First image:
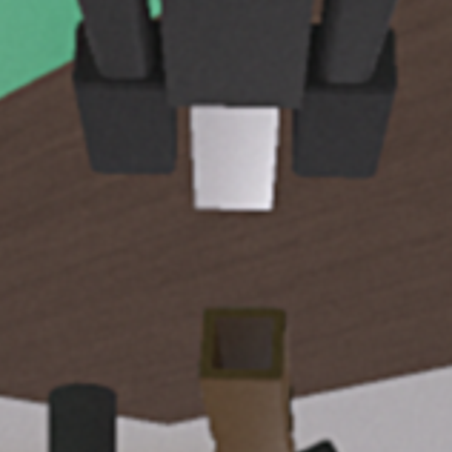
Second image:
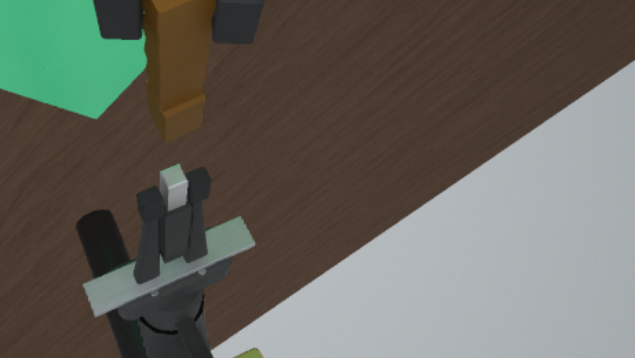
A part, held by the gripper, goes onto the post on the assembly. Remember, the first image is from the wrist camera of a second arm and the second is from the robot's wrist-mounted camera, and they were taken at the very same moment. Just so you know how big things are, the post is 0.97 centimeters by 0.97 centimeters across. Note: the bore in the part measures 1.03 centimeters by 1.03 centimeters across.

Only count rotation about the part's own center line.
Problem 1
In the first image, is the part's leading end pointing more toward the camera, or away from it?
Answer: toward
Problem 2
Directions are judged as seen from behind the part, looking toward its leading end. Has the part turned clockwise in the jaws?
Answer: no
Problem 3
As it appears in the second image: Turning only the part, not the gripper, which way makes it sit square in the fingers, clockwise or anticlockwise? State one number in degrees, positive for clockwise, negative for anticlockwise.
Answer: 28
